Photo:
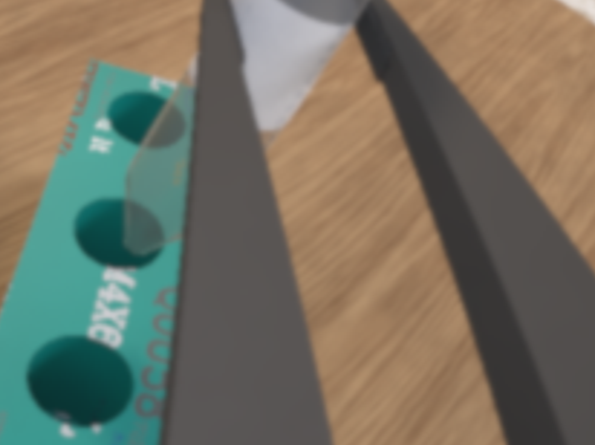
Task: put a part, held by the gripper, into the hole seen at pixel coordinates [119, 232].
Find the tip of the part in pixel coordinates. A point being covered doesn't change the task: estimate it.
(136, 244)
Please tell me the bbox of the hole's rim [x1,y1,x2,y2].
[73, 197, 164, 270]
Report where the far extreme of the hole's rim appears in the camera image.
(132, 200)
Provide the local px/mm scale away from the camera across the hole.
3.2
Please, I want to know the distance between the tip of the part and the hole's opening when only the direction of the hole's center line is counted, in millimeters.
18.7
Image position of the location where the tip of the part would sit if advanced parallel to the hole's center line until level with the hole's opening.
(116, 290)
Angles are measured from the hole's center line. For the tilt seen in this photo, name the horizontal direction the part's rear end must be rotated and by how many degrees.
Left, 9°
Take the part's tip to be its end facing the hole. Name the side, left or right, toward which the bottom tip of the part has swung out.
left
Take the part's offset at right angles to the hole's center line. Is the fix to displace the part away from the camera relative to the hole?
Yes
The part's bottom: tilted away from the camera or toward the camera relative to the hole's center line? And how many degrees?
5° toward
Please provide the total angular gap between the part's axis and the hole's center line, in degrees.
11
